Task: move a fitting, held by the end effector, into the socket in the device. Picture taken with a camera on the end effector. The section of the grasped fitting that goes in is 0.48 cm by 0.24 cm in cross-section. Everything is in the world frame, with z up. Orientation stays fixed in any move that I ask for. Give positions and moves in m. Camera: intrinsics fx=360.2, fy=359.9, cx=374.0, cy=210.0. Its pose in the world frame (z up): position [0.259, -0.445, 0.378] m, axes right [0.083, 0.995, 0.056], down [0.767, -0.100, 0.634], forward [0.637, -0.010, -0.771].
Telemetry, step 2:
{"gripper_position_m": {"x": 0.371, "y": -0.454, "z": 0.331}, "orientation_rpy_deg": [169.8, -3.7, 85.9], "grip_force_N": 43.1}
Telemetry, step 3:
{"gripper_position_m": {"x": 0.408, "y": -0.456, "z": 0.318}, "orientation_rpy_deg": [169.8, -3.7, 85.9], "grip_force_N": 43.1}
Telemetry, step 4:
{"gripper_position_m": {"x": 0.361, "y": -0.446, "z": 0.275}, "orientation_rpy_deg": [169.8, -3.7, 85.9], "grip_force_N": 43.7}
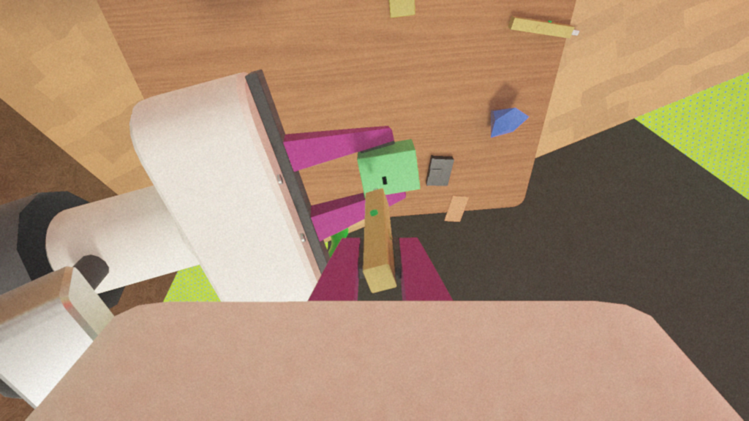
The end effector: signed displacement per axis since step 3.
{"x": -0.047, "y": 0.010, "z": -0.043}
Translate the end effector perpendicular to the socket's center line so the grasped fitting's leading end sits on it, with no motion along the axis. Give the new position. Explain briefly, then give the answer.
Now at {"x": 0.361, "y": -0.446, "z": 0.275}
Move by {"x": -0.002, "y": 0.004, "z": 0.000}
x: 0.361 - 0.002 = 0.359
y: -0.446 + 0.004 = -0.442
z: 0.275 + 0.000 = 0.275
=> {"x": 0.359, "y": -0.442, "z": 0.275}
